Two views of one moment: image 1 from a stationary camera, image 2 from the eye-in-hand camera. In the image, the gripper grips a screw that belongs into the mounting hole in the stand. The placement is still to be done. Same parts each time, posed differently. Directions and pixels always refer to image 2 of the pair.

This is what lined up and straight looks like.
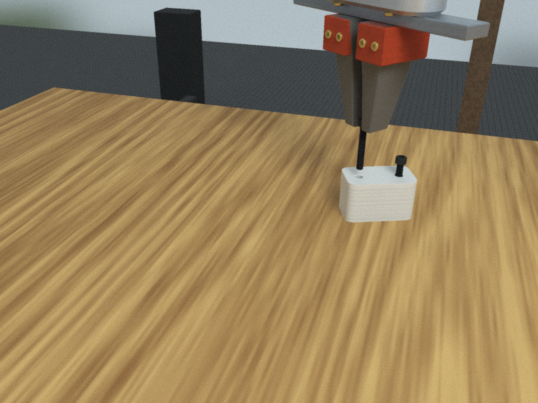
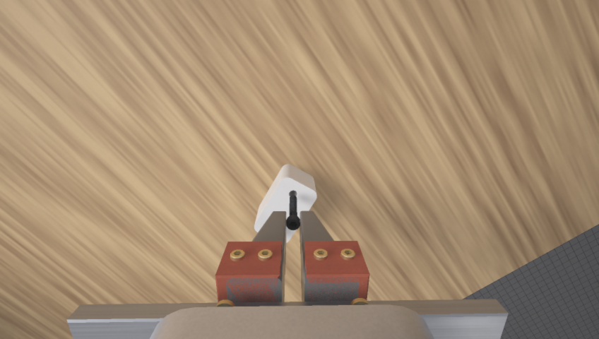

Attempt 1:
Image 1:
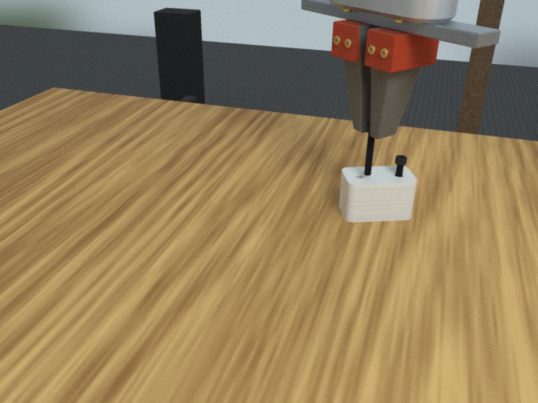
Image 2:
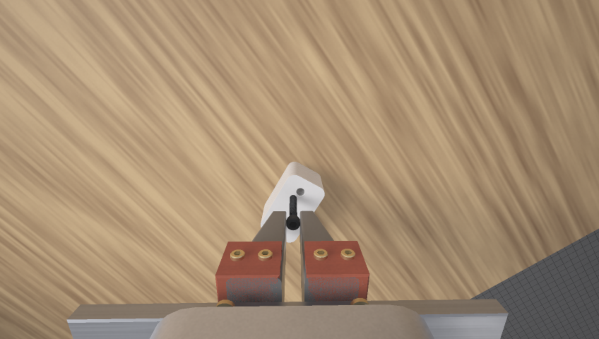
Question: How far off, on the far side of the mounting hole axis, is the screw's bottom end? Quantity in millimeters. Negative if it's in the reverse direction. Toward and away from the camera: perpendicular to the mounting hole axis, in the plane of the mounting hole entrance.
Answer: +2.3
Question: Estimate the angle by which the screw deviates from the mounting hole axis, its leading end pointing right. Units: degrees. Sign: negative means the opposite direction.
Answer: 0.0
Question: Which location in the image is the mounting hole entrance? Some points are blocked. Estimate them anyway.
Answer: (300, 192)
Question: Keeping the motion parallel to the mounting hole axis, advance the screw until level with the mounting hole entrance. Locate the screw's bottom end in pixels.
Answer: (293, 196)
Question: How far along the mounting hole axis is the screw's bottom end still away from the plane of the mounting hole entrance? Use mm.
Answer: 2.3 mm

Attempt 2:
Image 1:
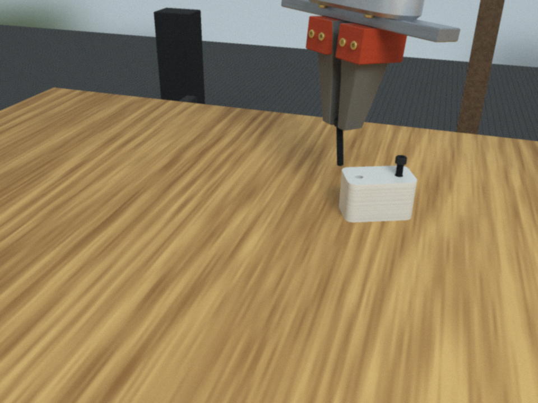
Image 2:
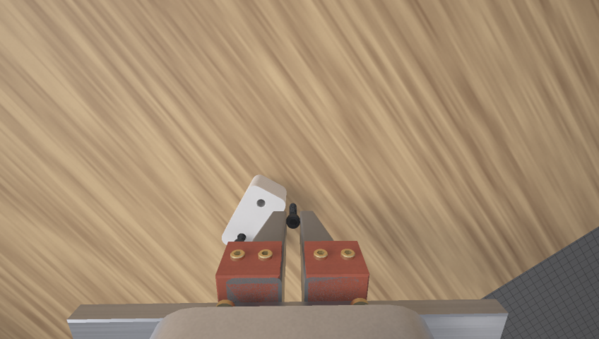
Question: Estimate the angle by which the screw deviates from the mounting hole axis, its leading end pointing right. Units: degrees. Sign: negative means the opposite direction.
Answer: +0.8
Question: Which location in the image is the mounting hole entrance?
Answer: (261, 203)
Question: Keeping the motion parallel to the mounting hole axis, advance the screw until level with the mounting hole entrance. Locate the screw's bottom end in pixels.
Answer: (293, 206)
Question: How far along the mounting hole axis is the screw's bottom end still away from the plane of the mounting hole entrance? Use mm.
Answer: 0.3 mm
